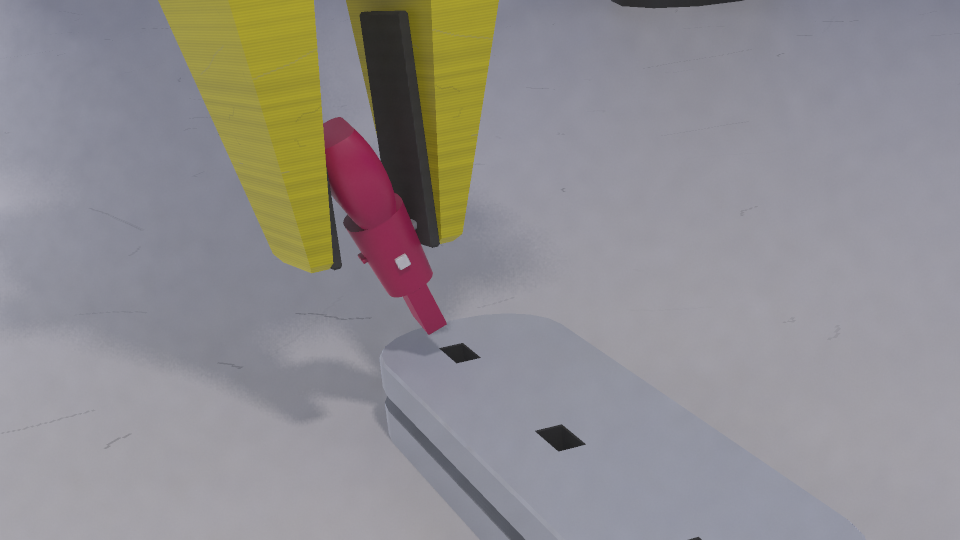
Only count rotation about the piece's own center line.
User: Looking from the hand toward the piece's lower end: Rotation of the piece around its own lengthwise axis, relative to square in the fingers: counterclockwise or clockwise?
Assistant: Clockwise
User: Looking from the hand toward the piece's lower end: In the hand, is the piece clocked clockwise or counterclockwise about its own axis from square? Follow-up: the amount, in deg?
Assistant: Clockwise, 8 degrees
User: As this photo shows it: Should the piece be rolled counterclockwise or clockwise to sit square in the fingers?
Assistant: Counterclockwise
